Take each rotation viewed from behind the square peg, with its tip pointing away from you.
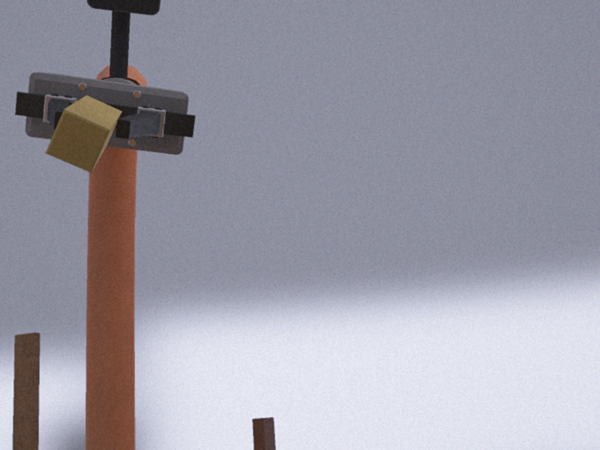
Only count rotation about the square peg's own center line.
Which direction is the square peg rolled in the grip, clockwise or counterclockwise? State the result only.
Counterclockwise
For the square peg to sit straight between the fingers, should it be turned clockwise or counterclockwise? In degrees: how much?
Clockwise, 18 degrees
